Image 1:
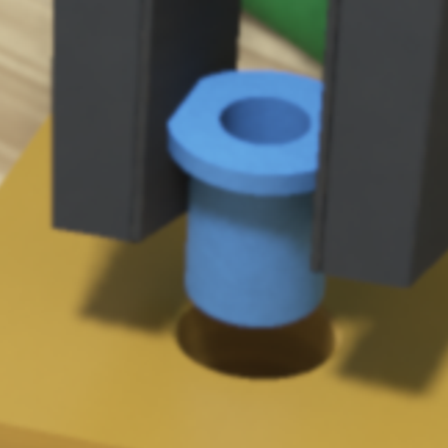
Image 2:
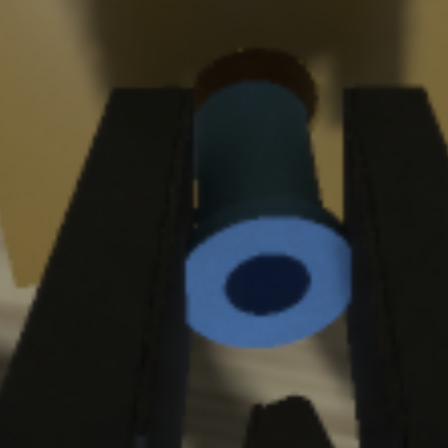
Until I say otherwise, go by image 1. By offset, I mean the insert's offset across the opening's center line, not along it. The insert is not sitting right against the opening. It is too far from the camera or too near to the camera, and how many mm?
Too far from the camera, by 1 mm.
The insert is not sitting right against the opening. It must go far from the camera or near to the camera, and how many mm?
Near to the camera, by 1 mm.
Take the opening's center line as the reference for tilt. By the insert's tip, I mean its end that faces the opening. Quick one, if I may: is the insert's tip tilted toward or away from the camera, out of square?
Away
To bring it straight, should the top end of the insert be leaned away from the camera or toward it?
Lean it 4.0 degrees away from the camera.
